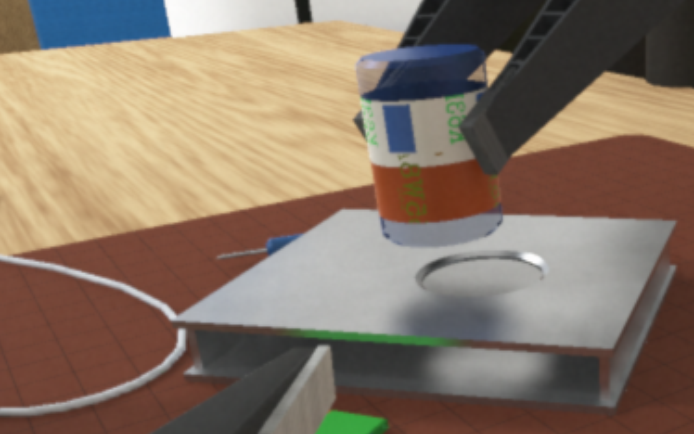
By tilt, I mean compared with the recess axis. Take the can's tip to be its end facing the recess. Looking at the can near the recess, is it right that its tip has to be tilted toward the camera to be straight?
No
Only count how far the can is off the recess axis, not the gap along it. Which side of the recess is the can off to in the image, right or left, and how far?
Left, 11.7 mm
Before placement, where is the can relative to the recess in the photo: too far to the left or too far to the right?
It's too far to the left.
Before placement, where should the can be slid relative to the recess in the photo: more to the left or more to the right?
It should be slid more to the right.
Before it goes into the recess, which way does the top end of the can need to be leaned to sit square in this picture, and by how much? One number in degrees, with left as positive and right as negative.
-2°
